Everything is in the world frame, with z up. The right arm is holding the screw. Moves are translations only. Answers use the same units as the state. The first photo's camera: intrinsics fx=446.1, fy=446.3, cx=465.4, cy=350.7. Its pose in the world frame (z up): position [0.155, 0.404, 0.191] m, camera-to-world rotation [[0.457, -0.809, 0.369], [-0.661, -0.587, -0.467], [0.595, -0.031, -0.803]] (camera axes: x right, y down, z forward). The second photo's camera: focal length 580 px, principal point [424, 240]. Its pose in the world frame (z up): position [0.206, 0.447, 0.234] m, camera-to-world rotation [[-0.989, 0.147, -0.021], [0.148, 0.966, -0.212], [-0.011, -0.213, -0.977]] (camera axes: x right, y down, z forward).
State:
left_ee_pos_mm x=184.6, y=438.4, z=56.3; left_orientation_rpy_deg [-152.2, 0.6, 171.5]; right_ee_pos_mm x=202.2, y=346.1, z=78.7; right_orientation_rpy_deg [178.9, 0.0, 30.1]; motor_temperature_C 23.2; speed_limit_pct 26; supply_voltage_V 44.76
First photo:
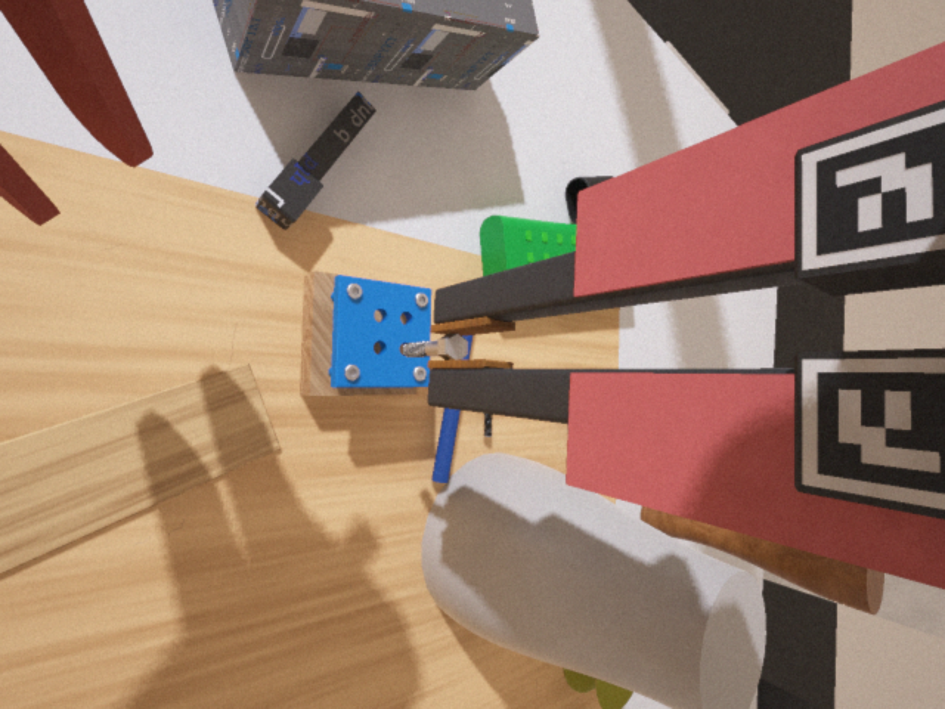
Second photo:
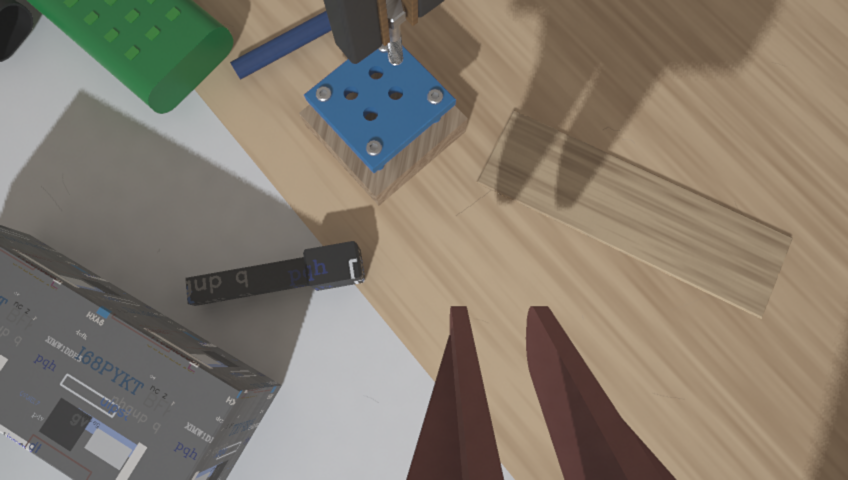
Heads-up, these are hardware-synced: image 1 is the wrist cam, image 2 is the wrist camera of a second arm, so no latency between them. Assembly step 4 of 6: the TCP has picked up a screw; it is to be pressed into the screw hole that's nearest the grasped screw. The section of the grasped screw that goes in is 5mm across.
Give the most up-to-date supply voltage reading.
44.76 V
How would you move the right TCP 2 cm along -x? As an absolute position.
x=182.2, y=346.1, z=78.7
